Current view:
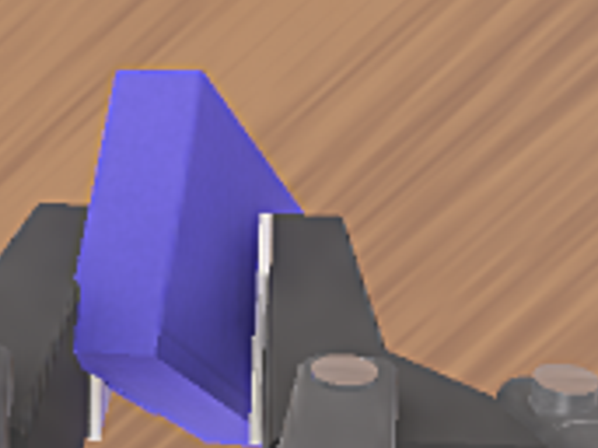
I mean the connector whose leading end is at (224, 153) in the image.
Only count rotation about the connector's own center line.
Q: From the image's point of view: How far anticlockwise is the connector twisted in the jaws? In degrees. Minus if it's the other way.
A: 17
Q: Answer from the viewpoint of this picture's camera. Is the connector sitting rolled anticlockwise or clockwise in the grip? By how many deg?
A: anticlockwise, 17°
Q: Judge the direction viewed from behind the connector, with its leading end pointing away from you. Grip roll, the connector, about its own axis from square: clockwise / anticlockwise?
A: anticlockwise
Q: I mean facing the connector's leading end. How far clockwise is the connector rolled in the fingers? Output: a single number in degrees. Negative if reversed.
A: 17
